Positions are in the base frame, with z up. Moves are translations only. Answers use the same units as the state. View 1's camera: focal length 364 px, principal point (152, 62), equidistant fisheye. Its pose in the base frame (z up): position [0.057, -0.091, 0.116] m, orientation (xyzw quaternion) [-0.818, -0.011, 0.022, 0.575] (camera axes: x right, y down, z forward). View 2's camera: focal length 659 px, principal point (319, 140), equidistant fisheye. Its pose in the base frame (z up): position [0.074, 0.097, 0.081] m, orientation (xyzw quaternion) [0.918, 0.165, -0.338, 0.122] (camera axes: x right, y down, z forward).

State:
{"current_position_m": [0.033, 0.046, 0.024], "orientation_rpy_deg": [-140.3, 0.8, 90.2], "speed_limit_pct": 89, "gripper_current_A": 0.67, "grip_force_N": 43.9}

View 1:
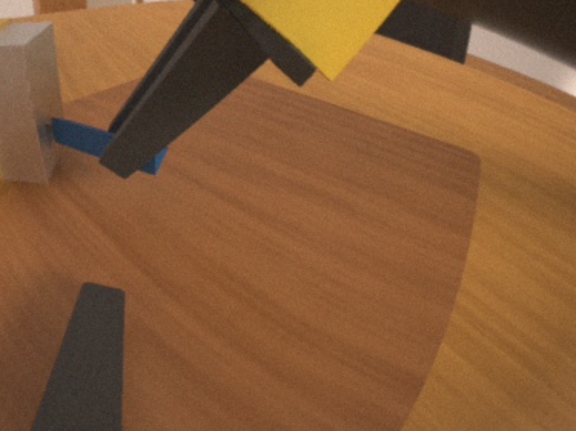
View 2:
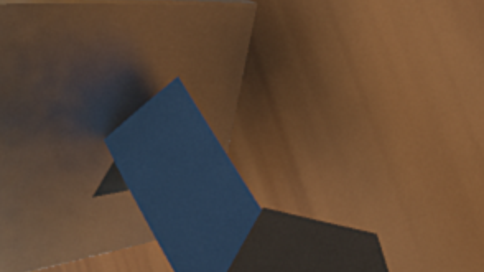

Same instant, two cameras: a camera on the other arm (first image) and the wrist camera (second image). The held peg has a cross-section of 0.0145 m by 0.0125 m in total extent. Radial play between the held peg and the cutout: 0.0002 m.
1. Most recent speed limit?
89%
